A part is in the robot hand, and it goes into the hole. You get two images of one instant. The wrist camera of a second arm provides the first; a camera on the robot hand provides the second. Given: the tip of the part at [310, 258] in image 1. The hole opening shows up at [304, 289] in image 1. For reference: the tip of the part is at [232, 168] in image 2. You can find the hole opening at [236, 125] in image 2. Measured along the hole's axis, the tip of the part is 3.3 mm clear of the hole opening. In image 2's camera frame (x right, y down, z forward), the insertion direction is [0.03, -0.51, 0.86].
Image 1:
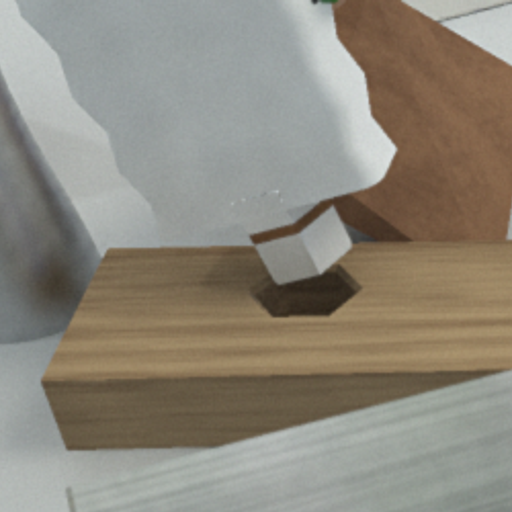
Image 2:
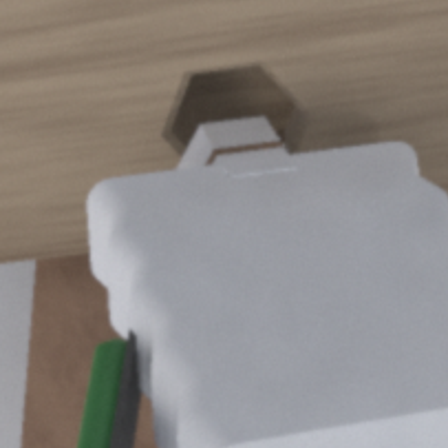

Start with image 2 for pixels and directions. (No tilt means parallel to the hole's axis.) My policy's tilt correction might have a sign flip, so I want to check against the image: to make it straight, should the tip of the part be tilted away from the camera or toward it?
The tip should be tilted toward the camera.
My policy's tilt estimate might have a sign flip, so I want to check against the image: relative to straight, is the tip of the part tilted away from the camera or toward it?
The tip is tilted away from the camera.
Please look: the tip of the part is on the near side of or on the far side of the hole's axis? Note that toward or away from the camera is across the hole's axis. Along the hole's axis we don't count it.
far side
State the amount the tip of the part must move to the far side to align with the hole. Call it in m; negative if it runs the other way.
-0.004
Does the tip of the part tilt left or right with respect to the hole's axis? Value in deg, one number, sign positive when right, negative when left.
-18
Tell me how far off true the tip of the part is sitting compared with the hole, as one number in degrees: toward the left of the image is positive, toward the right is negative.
18°
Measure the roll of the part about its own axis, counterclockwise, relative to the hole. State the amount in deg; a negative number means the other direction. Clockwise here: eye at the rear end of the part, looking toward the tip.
-10
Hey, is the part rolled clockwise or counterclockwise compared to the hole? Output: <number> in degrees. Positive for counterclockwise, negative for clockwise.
-10
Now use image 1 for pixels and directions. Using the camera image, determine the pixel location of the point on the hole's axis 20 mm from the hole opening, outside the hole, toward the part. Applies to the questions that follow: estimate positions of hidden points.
[285, 167]
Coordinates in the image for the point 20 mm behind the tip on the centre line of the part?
[248, 140]
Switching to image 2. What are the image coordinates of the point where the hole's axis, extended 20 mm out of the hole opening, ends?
[221, 211]
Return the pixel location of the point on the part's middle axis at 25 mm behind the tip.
[288, 271]
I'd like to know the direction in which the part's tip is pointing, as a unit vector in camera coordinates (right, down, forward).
[-0.29, -0.46, 0.84]
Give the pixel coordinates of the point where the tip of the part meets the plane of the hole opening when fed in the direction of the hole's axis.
[234, 155]
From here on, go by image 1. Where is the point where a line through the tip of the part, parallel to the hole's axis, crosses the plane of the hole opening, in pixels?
[313, 276]
